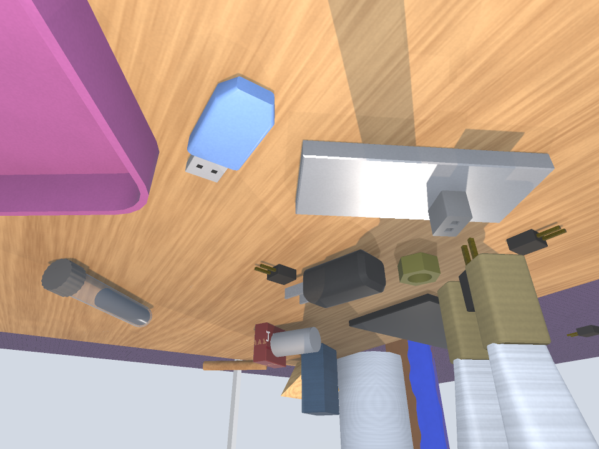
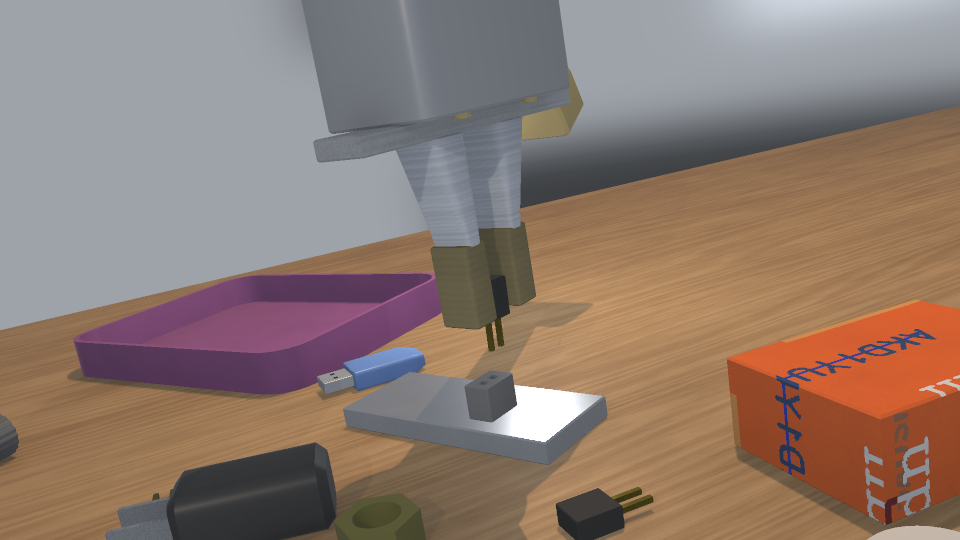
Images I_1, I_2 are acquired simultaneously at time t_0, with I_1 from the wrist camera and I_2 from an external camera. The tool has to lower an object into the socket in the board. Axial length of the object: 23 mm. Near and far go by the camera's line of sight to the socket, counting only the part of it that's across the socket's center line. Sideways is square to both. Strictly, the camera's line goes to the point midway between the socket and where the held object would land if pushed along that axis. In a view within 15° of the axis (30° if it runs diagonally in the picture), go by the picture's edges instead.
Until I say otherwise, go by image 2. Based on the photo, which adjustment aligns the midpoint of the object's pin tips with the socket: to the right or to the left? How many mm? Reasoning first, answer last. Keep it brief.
Tip at [496, 348], socket at [488, 379]
Gap along the axis ≈ 9.1 mm
Pushed straight in, it lands at [500, 374]
Its miss has a component of 13.0 px to the right
Scale that way ≈ 3.09 px/mm
Offset = 13.0 / 3.09 = 4.2 mm
Answer: 4.2 mm left
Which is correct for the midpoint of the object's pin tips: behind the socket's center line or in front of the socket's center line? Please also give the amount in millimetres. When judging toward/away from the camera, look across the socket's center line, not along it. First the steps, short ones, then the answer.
Image 2: tip at [496, 348], socket at [488, 379]
Image 1: tip at [467, 242], socket at [451, 226]
Let g be the gap along the axis, d the offset away from image 2's camera, and s the offset to the right in image 2
s ≈ 4.2 mm
In image 2 it looks 9.5 mm out along the axis: 0.94 g + 0.35 d = 9.5
In image 1 it looks 6.4 mm out along the axis: 0.88 g - 0.46 d - 0.08 s = 6.4
Solving: g = 9.1 mm, d = 2.7 mm
Answer: 2.7 mm behind
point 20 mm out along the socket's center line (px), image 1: [463, 277]
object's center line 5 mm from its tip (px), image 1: [470, 255]
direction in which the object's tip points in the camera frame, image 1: [0.00, -0.84, 0.54]
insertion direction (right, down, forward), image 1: [0.00, -0.86, 0.51]
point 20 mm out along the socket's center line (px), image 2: [478, 320]
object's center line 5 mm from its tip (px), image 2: [494, 333]
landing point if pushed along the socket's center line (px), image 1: [461, 220]
